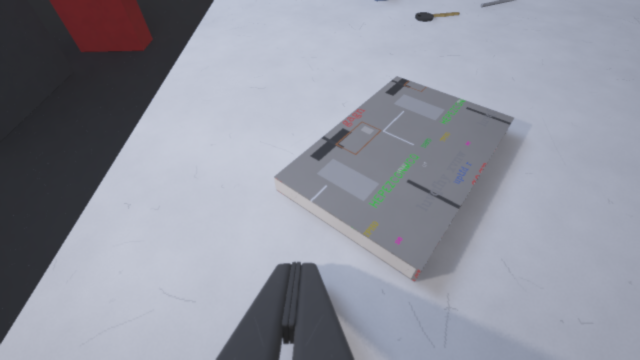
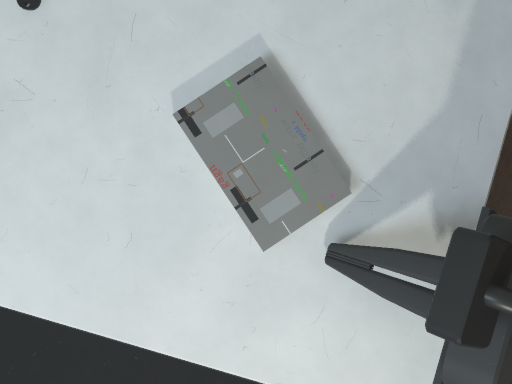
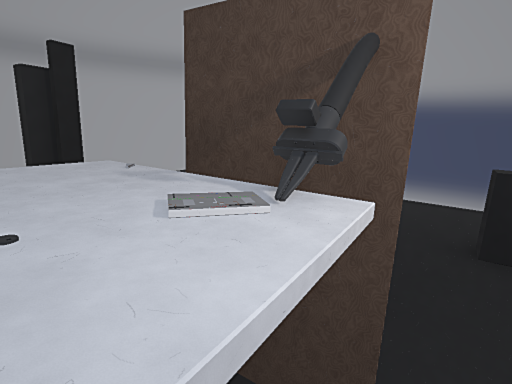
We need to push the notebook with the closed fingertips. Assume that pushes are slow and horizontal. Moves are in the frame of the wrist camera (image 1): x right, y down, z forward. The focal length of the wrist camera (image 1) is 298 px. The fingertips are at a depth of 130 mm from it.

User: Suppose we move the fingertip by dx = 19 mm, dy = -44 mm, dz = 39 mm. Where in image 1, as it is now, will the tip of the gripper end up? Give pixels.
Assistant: [336, 171]

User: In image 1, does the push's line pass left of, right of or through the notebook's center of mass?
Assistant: Left of it

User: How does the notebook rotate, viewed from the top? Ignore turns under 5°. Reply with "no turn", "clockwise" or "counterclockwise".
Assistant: clockwise
